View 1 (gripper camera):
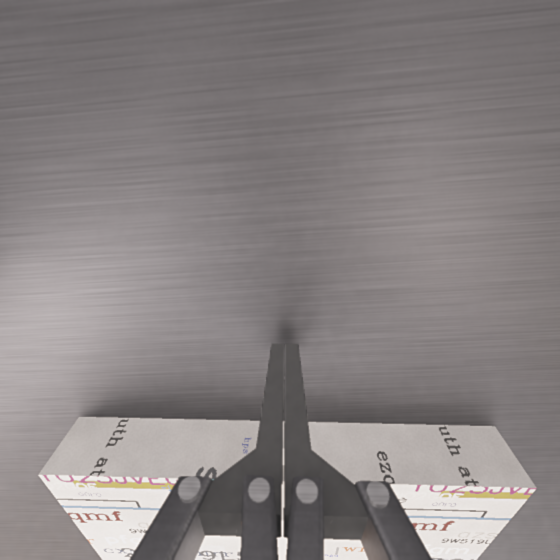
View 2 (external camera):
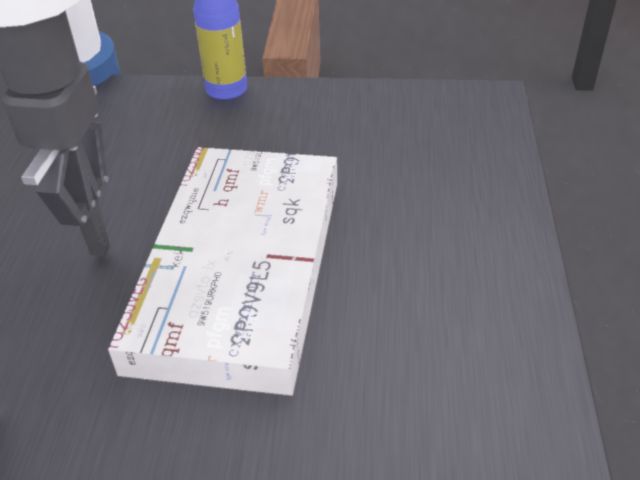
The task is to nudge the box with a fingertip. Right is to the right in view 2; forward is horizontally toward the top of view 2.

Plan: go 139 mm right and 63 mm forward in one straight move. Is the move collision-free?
No
